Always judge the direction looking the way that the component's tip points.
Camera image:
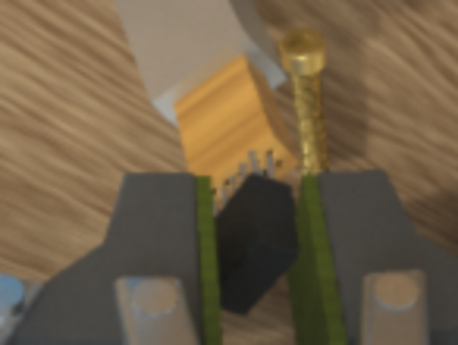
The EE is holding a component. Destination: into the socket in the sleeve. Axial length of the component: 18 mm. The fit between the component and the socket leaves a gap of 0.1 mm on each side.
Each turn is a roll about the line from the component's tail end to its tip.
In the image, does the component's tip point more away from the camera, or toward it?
Away
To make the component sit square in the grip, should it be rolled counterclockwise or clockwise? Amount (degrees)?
Counterclockwise, 25°
